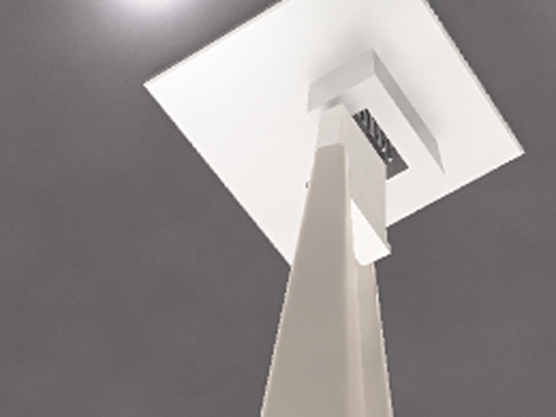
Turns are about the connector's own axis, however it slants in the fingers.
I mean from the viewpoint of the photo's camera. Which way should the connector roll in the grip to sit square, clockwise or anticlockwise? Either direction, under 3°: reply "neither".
clockwise
